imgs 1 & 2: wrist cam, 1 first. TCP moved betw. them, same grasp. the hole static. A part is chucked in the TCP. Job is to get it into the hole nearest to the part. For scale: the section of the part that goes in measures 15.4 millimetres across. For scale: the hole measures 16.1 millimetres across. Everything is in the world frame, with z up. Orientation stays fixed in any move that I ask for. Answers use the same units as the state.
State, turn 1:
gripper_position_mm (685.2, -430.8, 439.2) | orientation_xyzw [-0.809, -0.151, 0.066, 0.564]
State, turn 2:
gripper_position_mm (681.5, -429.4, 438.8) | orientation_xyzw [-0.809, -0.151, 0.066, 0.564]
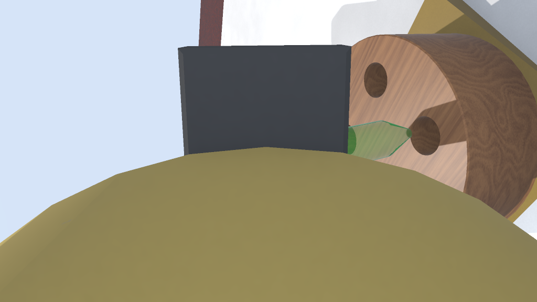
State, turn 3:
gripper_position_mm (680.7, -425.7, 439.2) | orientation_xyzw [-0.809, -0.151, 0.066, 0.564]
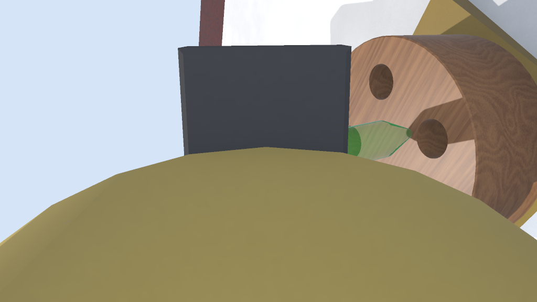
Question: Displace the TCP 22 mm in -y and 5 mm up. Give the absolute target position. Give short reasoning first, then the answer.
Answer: Now at (680.7, -425.7, 439.2)
Move by (0.0, -22.0, 5.0)
x: 680.7 + 0.0 = 680.7
y: -425.7 - 22.0 = -447.7
z: 439.2 + 5.0 = 444.2
Answer: (680.7, -447.7, 444.2)

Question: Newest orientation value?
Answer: [-0.809, -0.151, 0.066, 0.564]

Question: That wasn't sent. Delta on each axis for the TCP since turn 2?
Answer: (-0.8, 3.7, 0.4)
